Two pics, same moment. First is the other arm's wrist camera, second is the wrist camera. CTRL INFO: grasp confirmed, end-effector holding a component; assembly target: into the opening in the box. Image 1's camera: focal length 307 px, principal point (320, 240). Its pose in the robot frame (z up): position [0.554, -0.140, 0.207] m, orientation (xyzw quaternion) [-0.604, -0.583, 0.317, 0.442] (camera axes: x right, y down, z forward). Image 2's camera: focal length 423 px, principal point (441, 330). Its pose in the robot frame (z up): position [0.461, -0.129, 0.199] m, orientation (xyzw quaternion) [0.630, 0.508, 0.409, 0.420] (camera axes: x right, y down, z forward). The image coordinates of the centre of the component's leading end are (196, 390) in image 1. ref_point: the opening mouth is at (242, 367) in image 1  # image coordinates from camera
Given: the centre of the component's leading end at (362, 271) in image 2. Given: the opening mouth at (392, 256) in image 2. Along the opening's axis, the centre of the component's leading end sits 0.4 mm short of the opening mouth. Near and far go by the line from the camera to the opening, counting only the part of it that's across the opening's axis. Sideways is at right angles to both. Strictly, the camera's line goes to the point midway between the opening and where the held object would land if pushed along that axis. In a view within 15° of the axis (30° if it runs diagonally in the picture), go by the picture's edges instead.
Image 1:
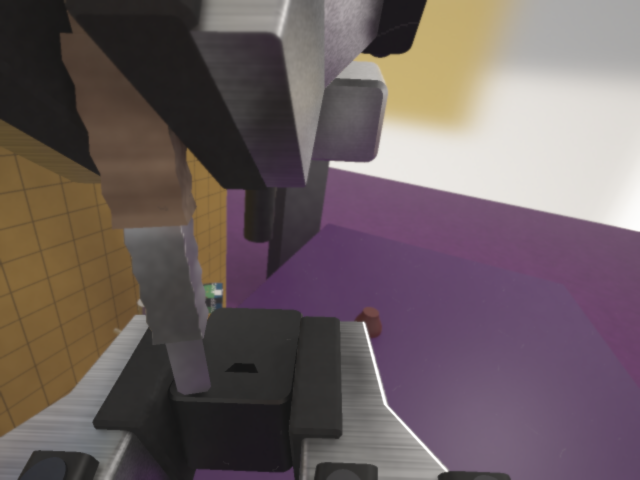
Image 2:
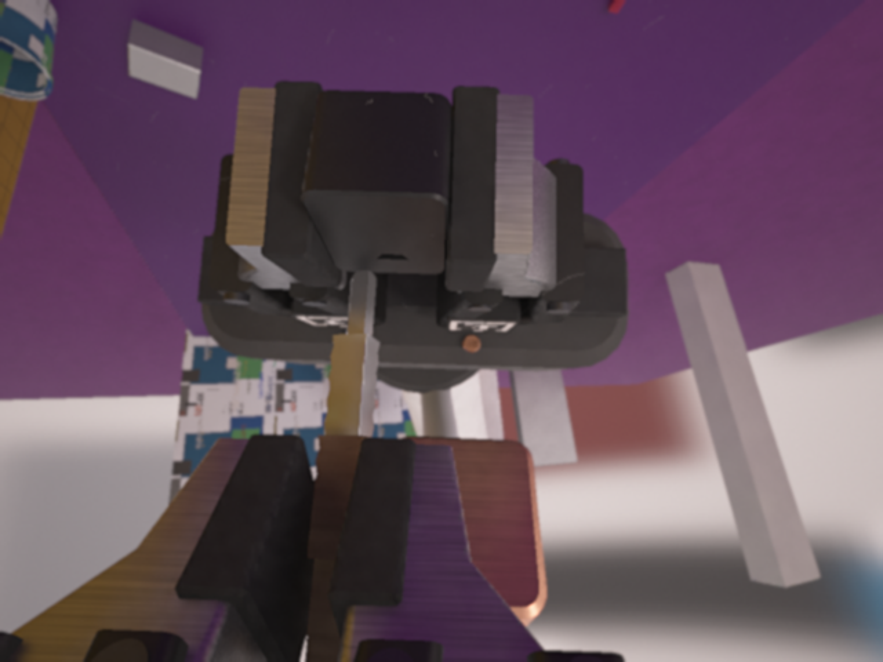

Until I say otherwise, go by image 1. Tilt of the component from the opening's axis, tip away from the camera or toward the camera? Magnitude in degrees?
away, 1.3°
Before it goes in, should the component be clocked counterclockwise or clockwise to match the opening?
clockwise
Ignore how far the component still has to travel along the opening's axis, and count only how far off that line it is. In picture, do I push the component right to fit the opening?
Yes
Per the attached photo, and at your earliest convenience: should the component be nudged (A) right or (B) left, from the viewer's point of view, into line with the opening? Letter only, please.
A
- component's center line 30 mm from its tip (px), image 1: (150, 182)
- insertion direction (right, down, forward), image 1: [-0.01, 0.91, 0.41]
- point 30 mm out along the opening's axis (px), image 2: (377, 460)
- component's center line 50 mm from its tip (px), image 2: (332, 624)
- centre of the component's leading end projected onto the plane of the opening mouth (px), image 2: (362, 269)
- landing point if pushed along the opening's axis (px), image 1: (196, 392)
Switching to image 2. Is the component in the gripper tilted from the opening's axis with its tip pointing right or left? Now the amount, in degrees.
left, 0.7°
